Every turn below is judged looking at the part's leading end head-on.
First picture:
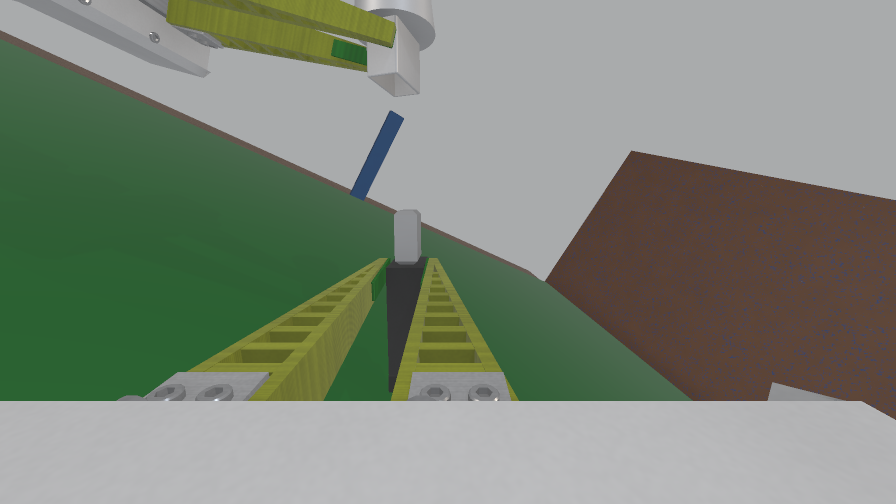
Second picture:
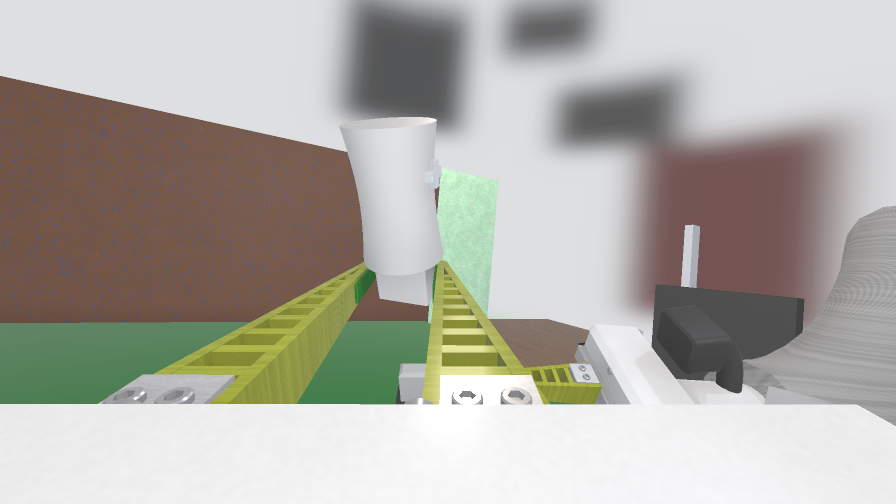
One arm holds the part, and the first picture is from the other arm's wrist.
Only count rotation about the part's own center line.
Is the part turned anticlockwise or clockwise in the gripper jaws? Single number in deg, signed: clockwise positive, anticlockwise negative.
-18

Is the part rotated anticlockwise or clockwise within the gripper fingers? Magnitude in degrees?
Anticlockwise, 18 deg
